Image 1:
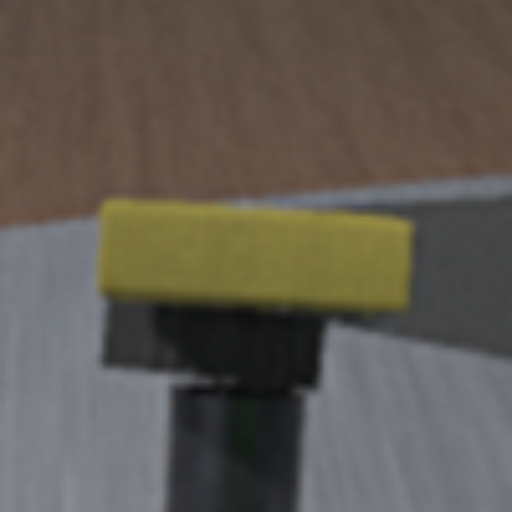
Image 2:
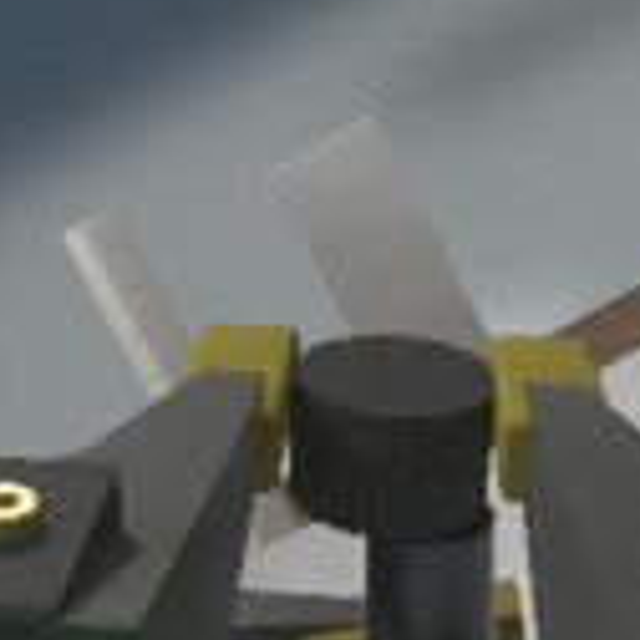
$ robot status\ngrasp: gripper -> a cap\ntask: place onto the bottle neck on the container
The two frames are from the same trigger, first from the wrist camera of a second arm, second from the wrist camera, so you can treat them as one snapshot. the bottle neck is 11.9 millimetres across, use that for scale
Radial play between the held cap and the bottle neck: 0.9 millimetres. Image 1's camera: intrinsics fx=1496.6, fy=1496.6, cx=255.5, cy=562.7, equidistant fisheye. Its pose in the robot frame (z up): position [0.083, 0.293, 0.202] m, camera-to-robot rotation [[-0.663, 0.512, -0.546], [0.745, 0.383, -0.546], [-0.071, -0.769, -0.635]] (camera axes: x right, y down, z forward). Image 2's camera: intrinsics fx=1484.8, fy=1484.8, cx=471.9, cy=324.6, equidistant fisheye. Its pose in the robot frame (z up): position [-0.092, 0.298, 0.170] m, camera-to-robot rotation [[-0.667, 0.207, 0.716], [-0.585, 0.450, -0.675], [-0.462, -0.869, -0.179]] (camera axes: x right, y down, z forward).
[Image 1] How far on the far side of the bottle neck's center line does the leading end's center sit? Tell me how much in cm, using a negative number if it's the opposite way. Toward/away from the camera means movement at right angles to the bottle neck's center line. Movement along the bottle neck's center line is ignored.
-0.38
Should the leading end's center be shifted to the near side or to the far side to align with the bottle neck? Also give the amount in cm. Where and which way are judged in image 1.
0.38 cm to the far side
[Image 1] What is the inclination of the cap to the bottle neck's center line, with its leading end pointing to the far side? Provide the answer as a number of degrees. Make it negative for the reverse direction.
-4
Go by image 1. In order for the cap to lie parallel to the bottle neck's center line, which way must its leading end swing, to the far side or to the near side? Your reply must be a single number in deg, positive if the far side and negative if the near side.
4
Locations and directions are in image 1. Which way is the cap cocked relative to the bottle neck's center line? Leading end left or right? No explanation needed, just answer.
left
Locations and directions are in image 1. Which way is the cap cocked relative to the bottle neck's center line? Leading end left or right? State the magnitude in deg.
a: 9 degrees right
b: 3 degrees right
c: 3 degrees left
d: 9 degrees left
c
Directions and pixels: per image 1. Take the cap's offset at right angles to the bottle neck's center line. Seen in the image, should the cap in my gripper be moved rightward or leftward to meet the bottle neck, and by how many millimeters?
Rightward, 2.5 mm
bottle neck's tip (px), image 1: (239, 388)
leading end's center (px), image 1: (209, 378)
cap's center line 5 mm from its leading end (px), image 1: (216, 318)
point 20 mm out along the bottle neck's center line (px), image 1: (255, 151)
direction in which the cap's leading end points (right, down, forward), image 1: [-0.11, 0.99, 0.12]
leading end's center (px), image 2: (387, 491)
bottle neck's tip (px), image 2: (430, 512)
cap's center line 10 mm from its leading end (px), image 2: (394, 390)
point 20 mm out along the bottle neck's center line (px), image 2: (430, 299)
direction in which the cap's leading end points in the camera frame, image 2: [-0.09, 0.93, 0.36]
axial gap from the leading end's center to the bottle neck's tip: 0.10 cm
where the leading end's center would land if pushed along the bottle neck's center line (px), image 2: (387, 500)
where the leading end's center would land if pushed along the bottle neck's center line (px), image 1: (208, 390)
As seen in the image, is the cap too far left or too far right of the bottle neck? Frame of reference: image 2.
Too far left
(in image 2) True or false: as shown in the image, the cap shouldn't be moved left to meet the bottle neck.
True
